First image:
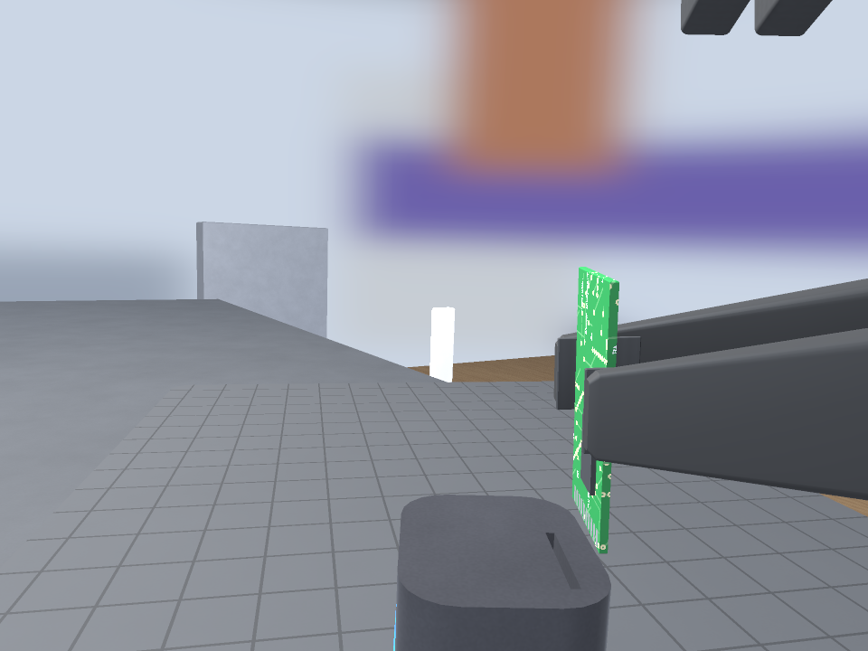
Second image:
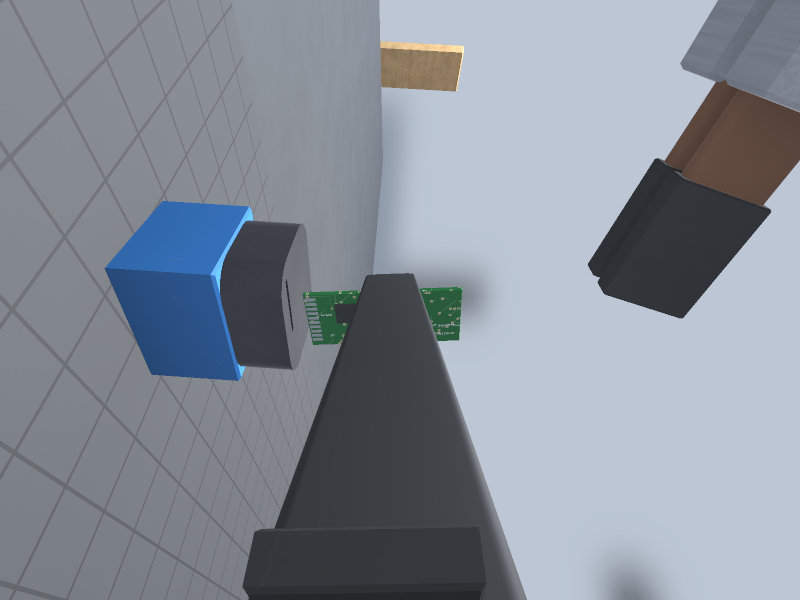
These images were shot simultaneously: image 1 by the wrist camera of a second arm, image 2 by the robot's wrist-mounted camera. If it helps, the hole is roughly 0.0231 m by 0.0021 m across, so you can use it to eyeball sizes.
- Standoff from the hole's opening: 7.4 mm
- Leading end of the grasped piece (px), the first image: (588, 523)
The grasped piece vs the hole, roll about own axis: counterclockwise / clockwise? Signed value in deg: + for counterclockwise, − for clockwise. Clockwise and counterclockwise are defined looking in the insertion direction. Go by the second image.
-1.1
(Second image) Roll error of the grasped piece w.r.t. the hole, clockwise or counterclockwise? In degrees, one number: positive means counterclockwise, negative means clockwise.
-1.1
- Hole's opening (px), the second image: (289, 306)
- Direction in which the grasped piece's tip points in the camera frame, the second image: [-1.00, 0.03, 0.03]
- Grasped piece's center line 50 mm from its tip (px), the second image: (454, 314)
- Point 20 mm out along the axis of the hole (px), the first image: (567, 465)
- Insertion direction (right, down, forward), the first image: [-0.03, 0.99, 0.13]
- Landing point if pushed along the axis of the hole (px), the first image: (585, 557)
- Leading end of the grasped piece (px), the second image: (308, 319)
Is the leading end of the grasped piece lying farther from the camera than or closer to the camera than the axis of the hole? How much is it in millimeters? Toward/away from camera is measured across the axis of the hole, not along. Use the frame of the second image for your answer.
Closer, 3.3 mm
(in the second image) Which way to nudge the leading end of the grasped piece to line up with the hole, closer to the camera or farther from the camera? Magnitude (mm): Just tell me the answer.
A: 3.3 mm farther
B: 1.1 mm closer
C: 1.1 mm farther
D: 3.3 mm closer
A
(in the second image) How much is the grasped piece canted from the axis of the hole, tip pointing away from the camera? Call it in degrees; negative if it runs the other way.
0.8
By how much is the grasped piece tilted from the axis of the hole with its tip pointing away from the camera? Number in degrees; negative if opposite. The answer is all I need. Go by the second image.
0.8
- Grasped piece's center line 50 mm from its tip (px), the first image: (596, 283)
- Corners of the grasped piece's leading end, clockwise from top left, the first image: (572, 497), (579, 496), (607, 554), (599, 554)
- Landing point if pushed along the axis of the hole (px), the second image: (286, 318)
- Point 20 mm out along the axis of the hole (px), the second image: (346, 310)
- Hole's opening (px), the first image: (561, 558)
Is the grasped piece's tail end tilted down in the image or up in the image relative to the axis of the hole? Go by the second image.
Up
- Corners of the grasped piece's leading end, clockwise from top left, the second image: (303, 292), (313, 341), (312, 344), (302, 295)
